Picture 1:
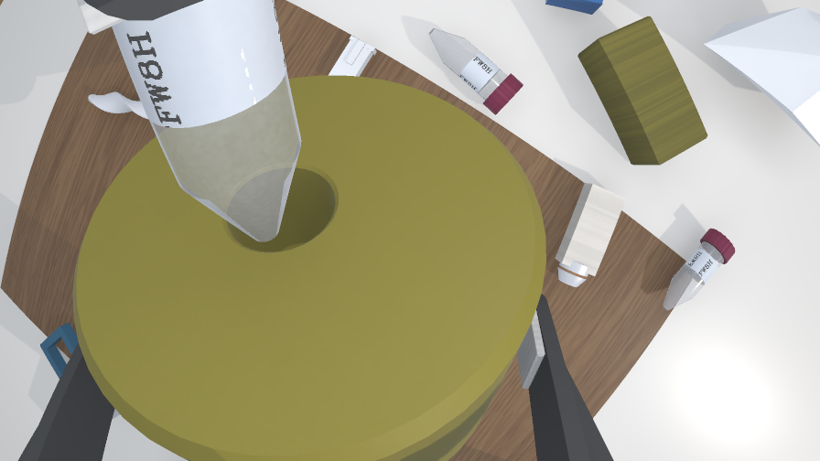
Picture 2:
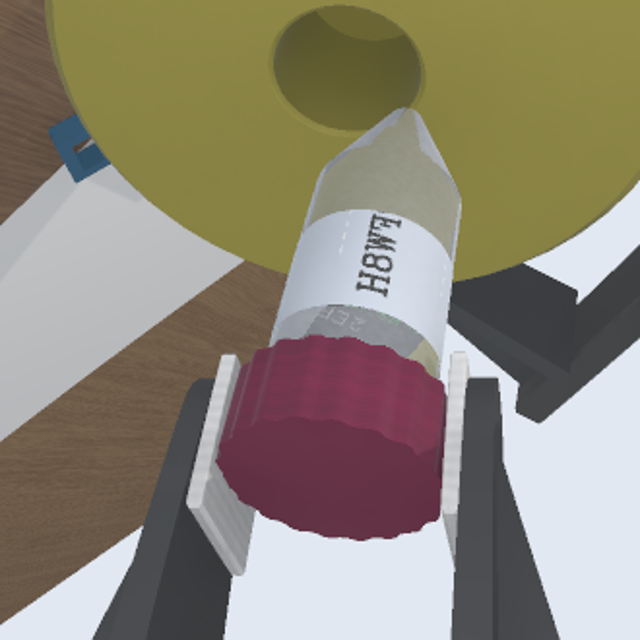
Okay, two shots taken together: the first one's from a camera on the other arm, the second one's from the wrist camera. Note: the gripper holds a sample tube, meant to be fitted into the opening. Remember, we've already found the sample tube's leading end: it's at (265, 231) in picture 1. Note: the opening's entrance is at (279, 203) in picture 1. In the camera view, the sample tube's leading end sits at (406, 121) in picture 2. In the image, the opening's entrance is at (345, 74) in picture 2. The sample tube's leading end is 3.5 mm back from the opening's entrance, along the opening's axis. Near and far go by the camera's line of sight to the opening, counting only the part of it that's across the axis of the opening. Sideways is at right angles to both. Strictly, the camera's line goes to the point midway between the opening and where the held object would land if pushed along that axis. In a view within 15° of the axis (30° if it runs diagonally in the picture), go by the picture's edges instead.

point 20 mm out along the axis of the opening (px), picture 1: (247, 93)
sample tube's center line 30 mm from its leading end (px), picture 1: (196, 22)
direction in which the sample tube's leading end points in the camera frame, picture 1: [0.02, 0.65, 0.76]
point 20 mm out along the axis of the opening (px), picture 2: (315, 190)
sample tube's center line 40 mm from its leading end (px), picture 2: (344, 413)
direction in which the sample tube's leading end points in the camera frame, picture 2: [0.02, -0.70, 0.72]
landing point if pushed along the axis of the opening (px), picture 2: (409, 103)
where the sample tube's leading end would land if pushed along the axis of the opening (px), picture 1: (271, 246)
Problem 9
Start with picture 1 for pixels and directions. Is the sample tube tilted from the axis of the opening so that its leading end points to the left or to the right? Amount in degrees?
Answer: right, 1 deg
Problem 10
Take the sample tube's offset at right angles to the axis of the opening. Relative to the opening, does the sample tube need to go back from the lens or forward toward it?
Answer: Back from the lens, 8 mm.
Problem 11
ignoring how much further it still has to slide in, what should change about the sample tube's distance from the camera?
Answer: make it farther
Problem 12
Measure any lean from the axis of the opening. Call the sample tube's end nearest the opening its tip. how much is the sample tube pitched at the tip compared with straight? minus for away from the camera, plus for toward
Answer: +2°
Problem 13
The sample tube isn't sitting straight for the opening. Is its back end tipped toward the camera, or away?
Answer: Away
